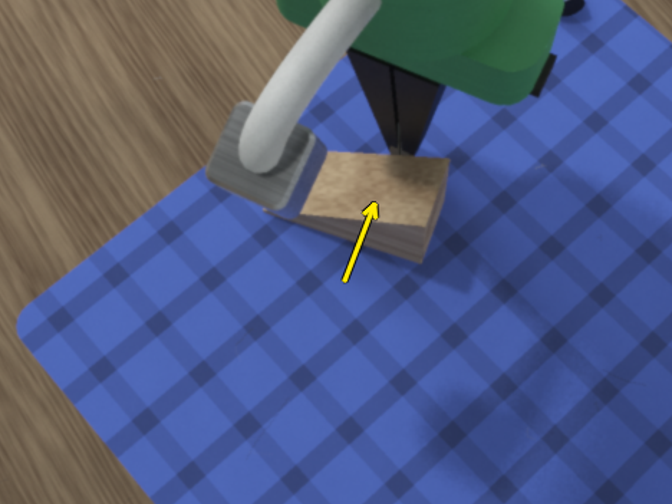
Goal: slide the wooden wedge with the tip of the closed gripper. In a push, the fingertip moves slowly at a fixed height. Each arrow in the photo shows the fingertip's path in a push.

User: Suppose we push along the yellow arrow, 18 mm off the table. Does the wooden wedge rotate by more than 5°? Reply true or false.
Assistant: false
